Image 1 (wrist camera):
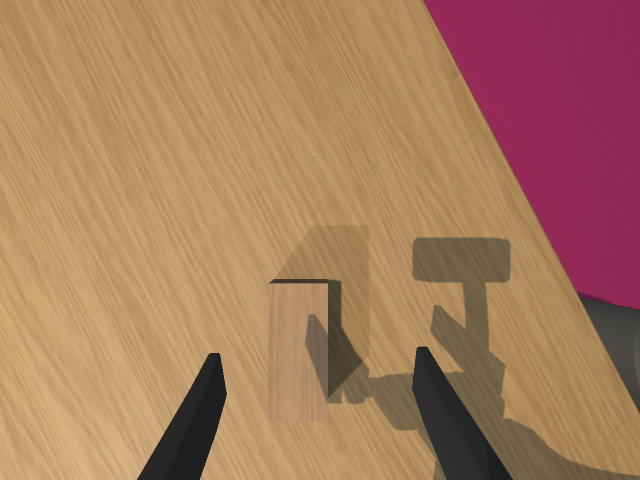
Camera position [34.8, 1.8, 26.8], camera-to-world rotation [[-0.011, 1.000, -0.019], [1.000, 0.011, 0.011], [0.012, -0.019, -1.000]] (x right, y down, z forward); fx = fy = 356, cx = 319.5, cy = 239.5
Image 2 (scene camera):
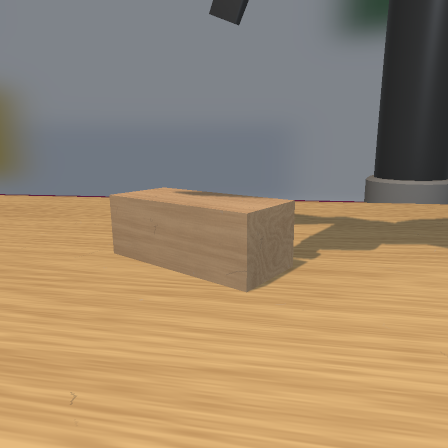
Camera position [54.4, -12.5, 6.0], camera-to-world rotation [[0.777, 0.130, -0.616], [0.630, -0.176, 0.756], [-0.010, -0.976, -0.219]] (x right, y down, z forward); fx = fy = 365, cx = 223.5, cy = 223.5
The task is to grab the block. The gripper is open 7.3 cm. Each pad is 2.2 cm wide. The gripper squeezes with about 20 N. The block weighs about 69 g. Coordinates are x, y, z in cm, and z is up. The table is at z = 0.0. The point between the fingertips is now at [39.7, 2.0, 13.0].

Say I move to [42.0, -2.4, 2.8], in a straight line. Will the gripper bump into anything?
Yes

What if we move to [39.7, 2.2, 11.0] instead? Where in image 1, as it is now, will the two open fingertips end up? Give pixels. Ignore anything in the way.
[238, 359] and [405, 353]

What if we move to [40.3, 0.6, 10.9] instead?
[204, 372] and [369, 367]
